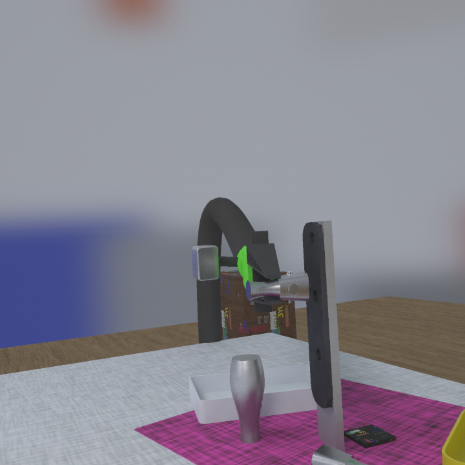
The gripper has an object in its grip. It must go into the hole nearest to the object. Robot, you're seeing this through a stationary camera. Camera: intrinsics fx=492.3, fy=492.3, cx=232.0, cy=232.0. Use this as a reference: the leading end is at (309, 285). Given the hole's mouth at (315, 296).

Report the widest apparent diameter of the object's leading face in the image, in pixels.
11 px

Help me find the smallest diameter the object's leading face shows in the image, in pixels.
4 px

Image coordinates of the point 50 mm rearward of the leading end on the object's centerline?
(259, 289)

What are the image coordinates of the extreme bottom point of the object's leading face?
(309, 291)

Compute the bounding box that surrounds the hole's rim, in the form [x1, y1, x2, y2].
[313, 290, 317, 301]

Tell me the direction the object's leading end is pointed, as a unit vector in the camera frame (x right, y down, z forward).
[0.97, -0.05, 0.22]

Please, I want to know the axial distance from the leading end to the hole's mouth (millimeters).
5.7 mm

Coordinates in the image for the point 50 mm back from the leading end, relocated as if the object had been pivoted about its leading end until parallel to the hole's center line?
(259, 289)

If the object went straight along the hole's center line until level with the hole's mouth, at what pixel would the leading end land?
(314, 285)
